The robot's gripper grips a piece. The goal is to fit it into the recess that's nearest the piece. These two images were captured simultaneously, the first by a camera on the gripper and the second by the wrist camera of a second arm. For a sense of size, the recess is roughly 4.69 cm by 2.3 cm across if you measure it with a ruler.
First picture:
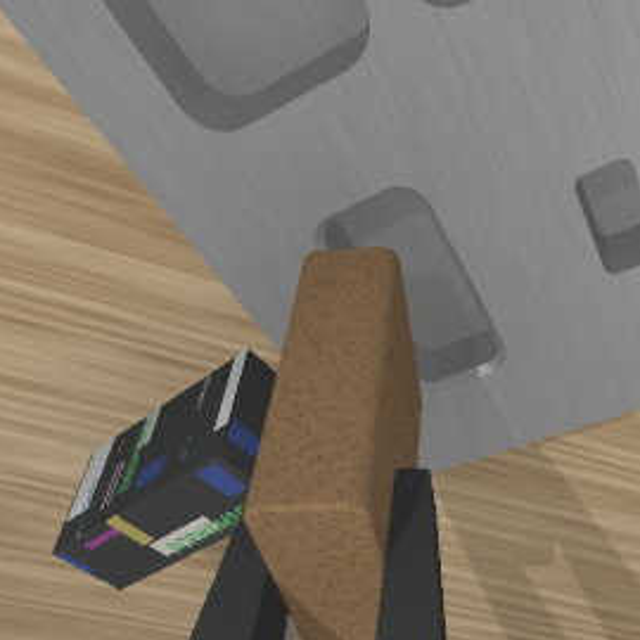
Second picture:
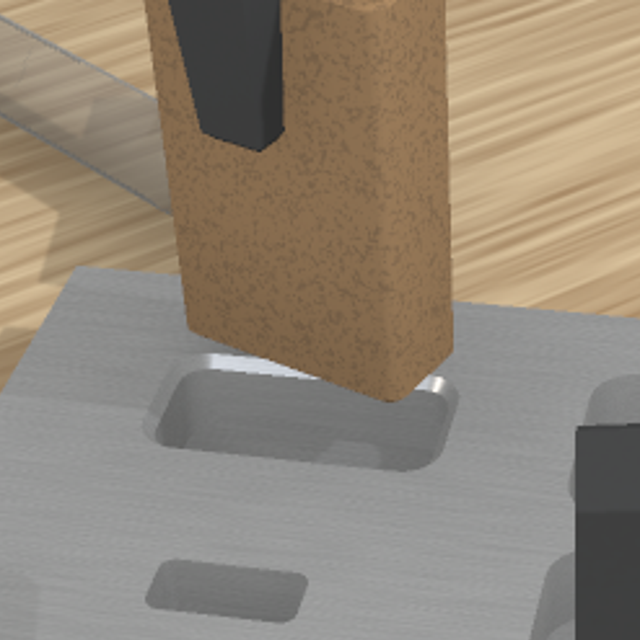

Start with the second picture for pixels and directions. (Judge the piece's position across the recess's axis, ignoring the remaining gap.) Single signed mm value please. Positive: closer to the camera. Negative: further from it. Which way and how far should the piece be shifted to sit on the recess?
10.6

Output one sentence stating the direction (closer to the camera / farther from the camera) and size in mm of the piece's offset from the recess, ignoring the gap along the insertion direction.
The piece is 10.6 mm farther from the camera.

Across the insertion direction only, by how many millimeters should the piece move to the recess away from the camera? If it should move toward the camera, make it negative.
-10.6 mm

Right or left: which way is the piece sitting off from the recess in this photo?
right

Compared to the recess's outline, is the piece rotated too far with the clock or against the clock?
with

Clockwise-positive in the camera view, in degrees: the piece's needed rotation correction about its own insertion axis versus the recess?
-21°

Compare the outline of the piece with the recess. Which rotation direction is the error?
Clockwise
